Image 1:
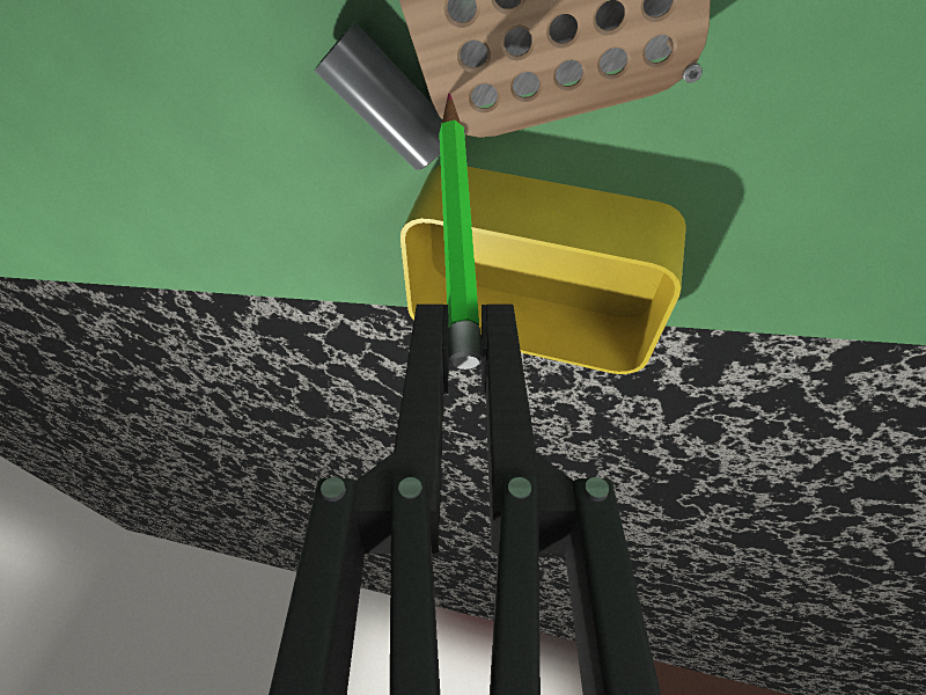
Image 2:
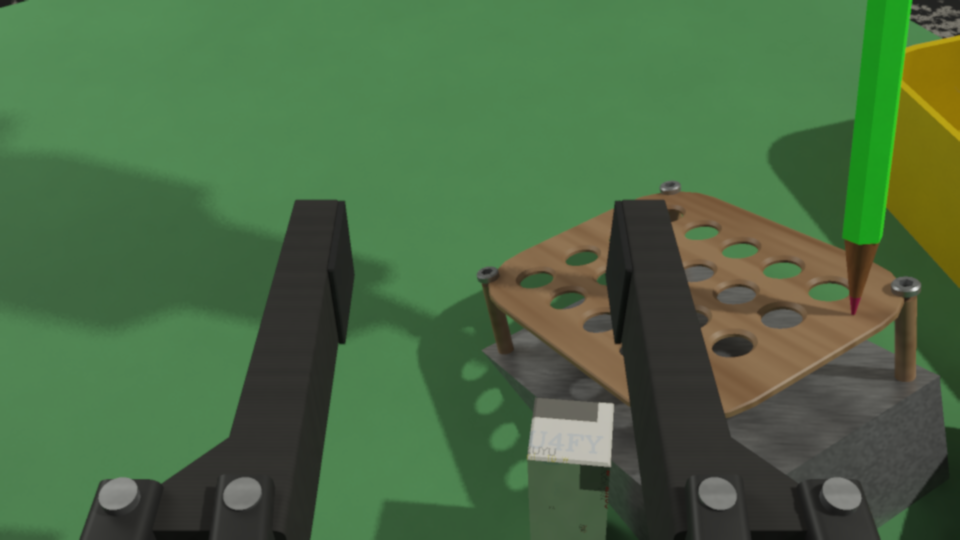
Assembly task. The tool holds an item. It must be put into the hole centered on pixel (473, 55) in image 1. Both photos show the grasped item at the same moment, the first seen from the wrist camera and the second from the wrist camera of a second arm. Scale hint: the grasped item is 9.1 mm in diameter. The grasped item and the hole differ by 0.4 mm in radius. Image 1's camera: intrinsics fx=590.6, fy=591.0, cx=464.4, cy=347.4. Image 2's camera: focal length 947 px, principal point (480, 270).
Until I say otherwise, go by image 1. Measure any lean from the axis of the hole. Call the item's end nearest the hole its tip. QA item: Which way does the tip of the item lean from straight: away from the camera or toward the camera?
The tip leans 9° toward the camera.

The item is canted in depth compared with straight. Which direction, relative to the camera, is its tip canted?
Toward the camera

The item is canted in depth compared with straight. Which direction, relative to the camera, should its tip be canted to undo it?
Away from the camera

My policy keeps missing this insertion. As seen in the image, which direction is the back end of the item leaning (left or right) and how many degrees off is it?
Right, 2 degrees

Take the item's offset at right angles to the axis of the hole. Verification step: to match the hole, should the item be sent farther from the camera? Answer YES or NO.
NO

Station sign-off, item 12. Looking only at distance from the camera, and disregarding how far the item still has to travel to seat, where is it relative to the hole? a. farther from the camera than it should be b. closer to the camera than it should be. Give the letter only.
a

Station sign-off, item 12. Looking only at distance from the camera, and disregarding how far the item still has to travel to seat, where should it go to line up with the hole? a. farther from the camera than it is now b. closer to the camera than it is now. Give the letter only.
b

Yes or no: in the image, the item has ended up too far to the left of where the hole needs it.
Yes
